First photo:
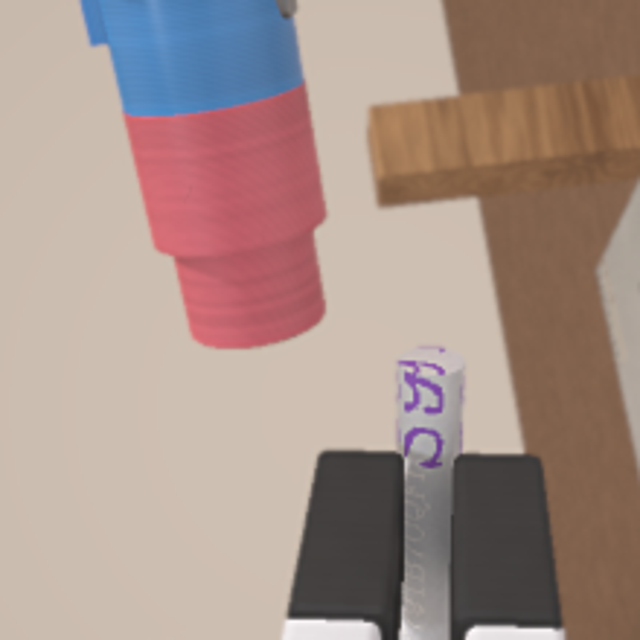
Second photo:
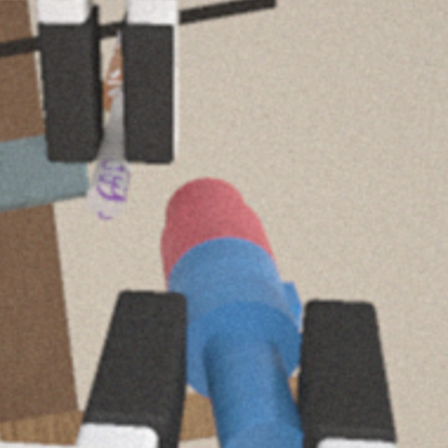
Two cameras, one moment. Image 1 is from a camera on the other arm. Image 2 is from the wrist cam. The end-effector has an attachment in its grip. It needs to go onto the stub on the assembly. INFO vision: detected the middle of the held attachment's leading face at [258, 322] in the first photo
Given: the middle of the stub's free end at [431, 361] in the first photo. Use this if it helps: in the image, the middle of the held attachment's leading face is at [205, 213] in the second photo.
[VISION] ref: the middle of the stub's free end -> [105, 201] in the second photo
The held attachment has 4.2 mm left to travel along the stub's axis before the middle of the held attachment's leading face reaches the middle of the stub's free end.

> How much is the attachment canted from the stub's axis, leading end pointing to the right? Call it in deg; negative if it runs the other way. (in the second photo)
-7

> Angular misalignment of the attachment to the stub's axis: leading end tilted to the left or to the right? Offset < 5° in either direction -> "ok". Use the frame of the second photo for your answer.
Left

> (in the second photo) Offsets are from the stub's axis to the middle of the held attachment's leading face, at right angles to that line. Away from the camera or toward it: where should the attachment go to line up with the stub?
Away from it

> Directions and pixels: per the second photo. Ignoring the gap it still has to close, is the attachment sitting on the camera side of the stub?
Yes

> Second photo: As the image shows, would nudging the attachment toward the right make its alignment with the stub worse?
Yes

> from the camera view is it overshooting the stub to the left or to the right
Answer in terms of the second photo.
to the right

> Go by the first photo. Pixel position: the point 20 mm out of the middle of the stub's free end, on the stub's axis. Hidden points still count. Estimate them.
[434, 177]

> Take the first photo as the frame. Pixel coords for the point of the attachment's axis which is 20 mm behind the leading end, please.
[222, 135]

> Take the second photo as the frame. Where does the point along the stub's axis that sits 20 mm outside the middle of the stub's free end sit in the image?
[92, 257]

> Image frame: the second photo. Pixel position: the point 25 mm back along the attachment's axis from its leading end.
[224, 289]

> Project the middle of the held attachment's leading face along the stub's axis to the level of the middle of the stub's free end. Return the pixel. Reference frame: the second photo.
[205, 202]

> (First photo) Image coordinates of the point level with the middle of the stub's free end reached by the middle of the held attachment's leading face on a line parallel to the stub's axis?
[261, 358]

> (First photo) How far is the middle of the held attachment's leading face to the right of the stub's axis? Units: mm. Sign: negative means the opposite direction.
-18
